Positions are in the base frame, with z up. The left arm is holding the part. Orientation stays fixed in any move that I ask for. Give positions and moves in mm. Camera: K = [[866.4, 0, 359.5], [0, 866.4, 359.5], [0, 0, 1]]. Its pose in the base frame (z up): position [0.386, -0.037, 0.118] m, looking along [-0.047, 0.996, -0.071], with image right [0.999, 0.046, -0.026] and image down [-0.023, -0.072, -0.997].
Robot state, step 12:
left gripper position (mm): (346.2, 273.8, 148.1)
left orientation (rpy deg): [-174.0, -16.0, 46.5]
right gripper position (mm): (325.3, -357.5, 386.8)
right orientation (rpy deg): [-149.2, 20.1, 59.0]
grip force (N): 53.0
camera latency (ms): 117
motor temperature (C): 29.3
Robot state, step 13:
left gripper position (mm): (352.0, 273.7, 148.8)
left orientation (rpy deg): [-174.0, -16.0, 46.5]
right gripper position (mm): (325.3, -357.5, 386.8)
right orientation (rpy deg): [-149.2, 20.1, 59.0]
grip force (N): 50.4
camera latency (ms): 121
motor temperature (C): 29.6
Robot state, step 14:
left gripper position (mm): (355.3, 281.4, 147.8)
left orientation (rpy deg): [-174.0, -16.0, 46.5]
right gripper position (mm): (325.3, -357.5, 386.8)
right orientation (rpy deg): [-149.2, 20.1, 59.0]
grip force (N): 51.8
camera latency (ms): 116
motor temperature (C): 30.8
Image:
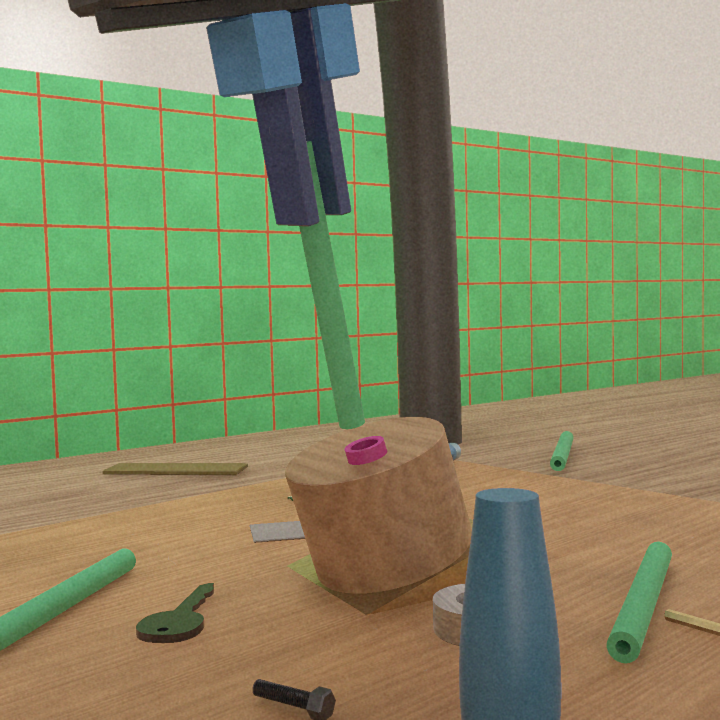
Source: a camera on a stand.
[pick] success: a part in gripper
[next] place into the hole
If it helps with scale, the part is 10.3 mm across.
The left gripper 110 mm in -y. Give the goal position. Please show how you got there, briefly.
Now at (355.3, 281.4, 147.8)
Move by (0.0, -110.0, 0.0)
x: 355.3 + 0.0 = 355.3
y: 281.4 - 110.0 = 171.4
z: 147.8 + 0.0 = 147.8
Answer: (355.3, 171.4, 147.8)
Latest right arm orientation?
[-149.2, 20.1, 59.0]
